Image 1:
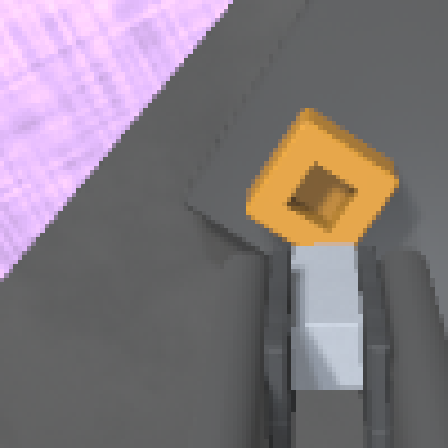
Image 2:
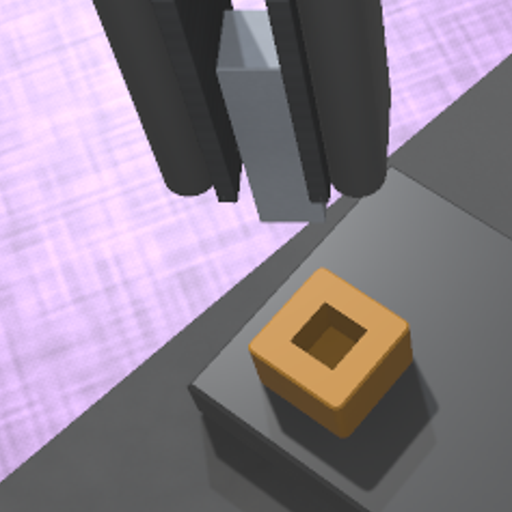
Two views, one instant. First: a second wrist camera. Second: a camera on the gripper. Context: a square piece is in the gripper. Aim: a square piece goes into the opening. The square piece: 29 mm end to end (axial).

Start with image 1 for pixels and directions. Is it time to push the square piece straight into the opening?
No. Twist the square piece 35.2 degrees clockwise, as seen from its tail end. Then push it straight in.
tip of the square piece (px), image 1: (324, 273)
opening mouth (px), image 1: (321, 198)
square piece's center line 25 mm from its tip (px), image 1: (326, 344)
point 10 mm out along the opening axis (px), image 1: (322, 216)
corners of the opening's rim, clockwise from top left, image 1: (314, 161), (358, 190), (329, 233), (284, 205)
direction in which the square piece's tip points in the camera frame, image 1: [0.03, -0.35, 0.94]
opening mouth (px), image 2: (328, 335)
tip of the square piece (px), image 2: (295, 195)
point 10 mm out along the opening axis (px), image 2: (320, 303)
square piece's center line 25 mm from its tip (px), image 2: (264, 63)
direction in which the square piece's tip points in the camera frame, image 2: [0.04, 0.44, 0.90]
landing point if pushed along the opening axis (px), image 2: (329, 335)
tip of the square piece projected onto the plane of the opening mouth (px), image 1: (322, 197)
